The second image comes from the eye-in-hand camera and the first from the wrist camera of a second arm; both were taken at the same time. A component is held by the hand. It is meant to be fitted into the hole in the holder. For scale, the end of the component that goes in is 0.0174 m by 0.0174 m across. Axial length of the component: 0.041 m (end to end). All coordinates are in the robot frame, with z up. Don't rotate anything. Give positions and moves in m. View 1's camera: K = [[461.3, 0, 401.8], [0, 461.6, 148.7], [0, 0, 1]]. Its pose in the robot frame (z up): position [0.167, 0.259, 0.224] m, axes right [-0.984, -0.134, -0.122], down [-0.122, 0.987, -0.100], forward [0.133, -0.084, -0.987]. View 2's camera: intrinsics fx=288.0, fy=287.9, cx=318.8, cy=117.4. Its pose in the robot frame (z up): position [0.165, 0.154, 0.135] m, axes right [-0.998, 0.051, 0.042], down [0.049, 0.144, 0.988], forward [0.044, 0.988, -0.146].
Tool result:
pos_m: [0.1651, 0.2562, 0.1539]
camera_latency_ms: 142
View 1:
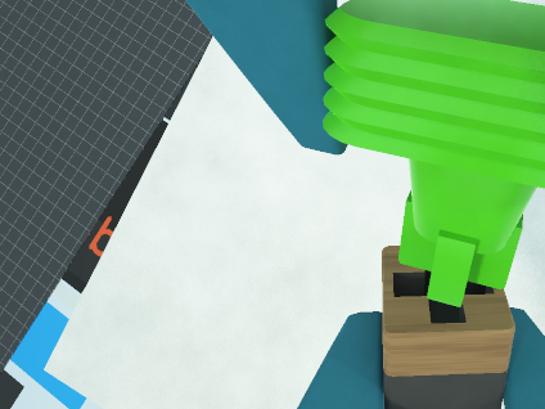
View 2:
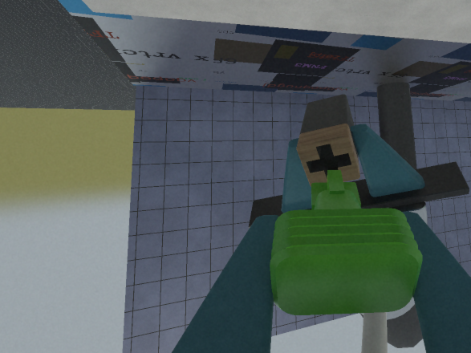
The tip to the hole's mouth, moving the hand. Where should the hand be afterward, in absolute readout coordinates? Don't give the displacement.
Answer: [0.1665, 0.2609, 0.1445]
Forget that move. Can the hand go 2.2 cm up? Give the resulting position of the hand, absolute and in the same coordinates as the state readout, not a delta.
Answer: [0.1651, 0.2562, 0.1759]
